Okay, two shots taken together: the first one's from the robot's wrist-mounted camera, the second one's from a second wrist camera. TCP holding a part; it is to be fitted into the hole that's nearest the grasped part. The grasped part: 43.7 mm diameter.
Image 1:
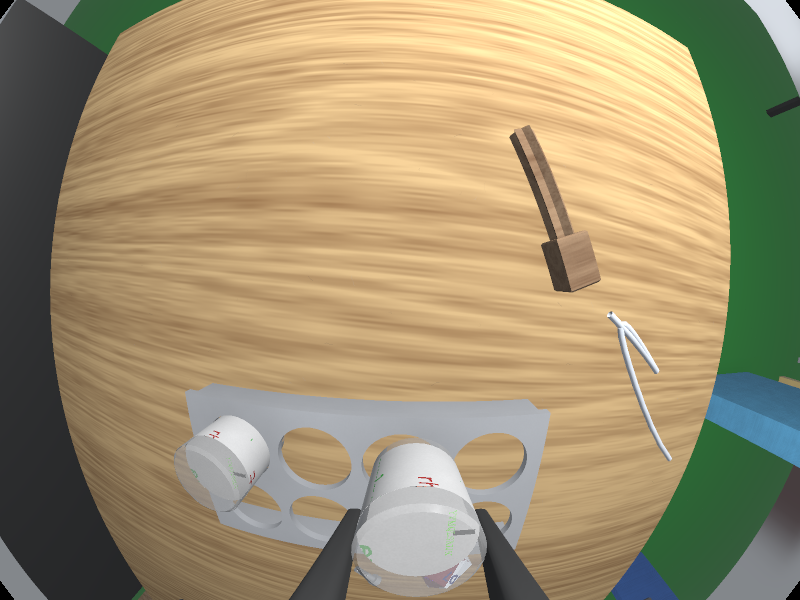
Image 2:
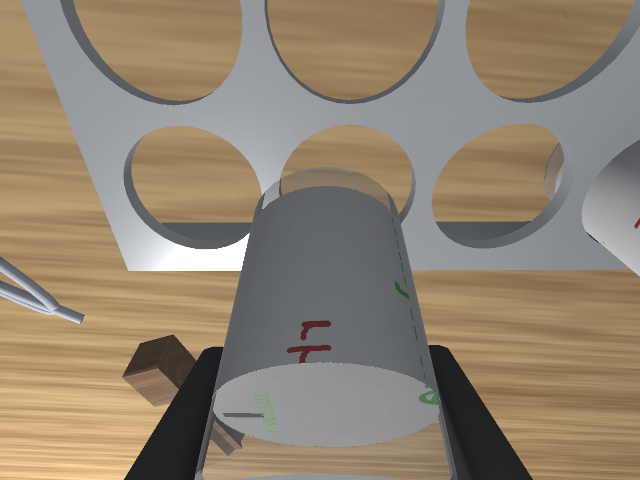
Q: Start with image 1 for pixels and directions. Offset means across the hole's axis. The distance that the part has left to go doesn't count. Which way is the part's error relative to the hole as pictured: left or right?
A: Right
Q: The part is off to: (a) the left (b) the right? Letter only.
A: b
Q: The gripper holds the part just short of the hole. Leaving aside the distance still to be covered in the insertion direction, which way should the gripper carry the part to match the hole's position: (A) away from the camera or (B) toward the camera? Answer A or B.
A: A
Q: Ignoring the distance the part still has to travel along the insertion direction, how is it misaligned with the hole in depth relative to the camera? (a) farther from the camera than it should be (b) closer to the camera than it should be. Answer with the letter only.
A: b
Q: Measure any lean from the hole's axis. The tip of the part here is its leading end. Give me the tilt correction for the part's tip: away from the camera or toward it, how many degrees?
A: Toward the camera, 11.0°
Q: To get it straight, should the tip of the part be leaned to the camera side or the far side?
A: Lean it 11.0° to the camera side.
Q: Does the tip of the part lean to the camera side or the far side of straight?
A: It leans to the far side, by 11.0°.
